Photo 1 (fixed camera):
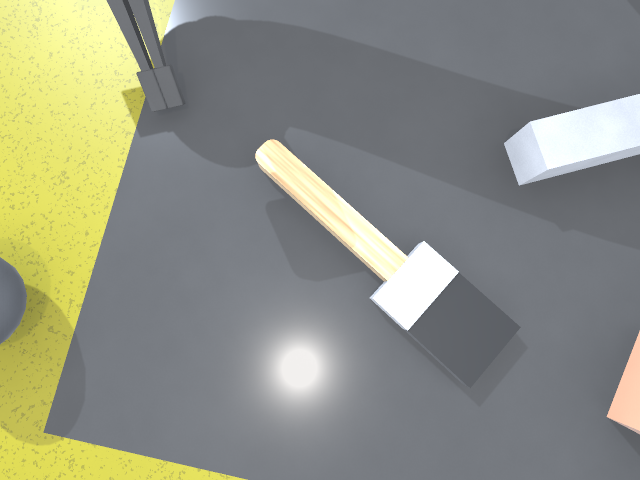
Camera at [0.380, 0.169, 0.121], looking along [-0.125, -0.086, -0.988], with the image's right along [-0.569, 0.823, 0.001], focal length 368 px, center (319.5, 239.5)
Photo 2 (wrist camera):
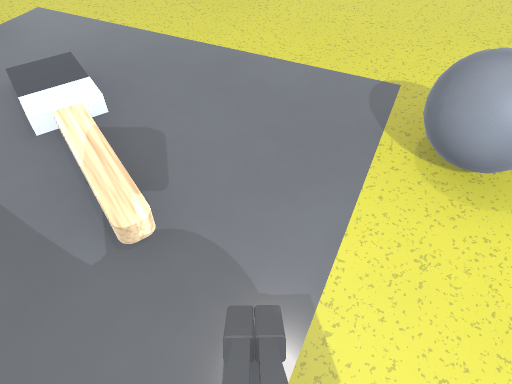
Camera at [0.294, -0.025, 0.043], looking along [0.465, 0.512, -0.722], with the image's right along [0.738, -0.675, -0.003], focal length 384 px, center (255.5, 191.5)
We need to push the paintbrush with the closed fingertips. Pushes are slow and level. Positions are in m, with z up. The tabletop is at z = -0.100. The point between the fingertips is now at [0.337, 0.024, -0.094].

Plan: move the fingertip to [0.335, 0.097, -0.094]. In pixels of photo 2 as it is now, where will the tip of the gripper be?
[146, 213]

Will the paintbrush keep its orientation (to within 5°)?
Yes.
